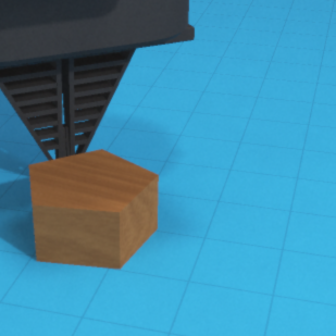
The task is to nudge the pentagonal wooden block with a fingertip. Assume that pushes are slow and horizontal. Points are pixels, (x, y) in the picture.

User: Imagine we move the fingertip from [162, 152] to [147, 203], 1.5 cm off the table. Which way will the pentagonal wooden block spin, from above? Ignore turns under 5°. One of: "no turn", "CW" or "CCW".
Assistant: CW
